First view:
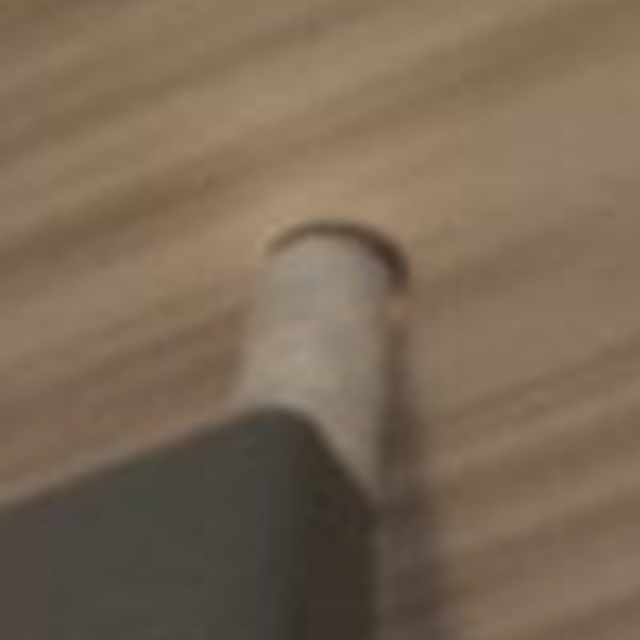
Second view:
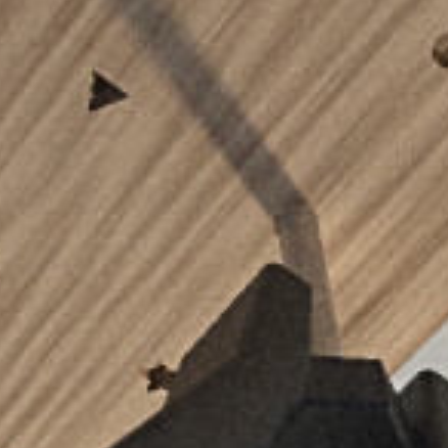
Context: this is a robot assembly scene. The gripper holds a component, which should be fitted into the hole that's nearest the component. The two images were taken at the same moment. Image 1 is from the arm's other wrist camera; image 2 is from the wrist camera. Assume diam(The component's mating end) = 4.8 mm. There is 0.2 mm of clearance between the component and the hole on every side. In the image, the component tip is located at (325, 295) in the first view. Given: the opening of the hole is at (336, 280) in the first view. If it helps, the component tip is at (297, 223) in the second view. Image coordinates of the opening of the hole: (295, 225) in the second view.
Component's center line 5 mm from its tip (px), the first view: (312, 379)
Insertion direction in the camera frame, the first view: [0.03, -0.61, 0.79]
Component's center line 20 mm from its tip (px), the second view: (313, 324)
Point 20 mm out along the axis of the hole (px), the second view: (299, 319)
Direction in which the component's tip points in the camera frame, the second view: [-0.11, -0.47, 0.87]
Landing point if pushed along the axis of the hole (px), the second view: (297, 221)
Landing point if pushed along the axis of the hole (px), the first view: (325, 289)
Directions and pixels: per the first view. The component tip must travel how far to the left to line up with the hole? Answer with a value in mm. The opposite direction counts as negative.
-0.4
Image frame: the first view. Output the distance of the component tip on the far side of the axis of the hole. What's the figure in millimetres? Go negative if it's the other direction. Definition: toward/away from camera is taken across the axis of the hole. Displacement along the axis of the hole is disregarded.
0.4
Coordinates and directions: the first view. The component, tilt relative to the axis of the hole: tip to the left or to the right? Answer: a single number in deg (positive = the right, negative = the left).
2
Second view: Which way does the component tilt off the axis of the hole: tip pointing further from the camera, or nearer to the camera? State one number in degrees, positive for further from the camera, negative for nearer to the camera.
-3
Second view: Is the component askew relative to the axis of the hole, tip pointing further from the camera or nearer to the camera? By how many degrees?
3 degrees nearer
